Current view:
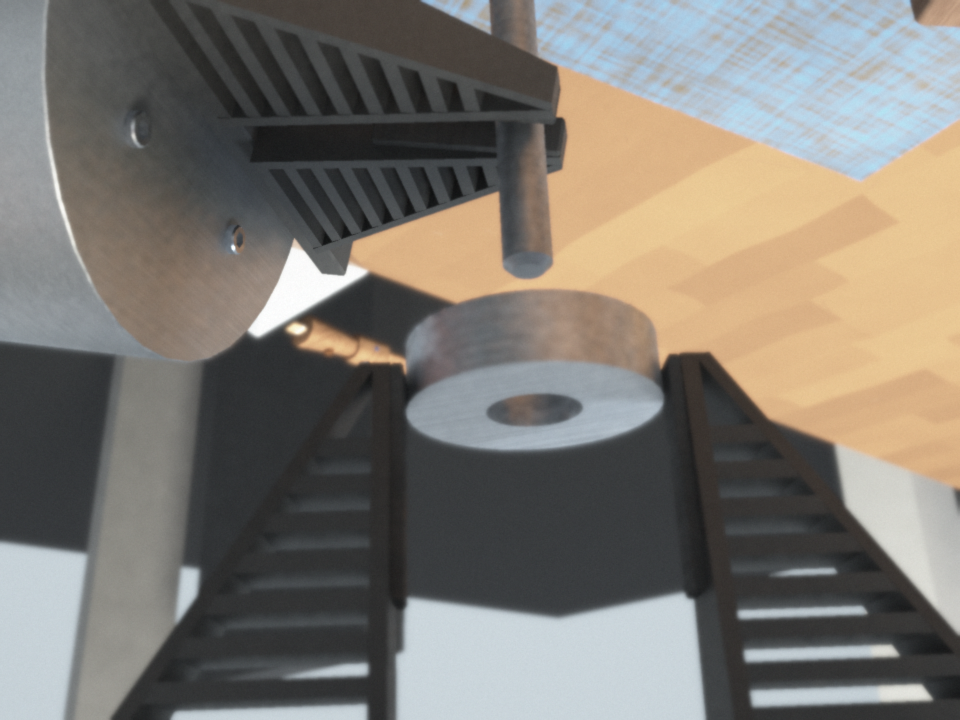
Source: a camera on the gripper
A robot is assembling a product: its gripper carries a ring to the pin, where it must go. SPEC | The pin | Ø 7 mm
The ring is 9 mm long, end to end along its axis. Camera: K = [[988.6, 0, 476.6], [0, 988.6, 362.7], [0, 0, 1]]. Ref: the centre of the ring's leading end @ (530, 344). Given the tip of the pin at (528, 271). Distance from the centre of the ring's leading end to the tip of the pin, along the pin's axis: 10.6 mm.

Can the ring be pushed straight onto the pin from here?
Yes. It's lined up and straight, so guide it straight on.
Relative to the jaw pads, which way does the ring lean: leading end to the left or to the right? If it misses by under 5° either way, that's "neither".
neither
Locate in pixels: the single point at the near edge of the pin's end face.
(527, 263)
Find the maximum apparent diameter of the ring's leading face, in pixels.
250 px
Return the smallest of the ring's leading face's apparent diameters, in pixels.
100 px
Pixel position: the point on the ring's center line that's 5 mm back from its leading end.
(532, 379)
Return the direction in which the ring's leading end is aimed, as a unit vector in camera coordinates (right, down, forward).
[-0.04, -0.92, 0.39]
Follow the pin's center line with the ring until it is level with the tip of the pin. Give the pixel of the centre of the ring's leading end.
(526, 274)
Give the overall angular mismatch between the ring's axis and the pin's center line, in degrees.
0°
